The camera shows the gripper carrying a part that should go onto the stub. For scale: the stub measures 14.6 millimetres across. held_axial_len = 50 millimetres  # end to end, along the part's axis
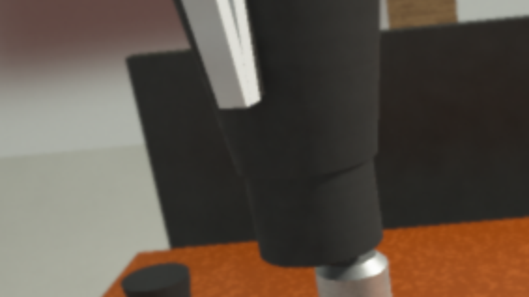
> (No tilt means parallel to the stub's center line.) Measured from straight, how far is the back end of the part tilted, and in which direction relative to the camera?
2°, away from the camera
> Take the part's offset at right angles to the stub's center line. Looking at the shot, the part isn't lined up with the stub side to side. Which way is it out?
Left
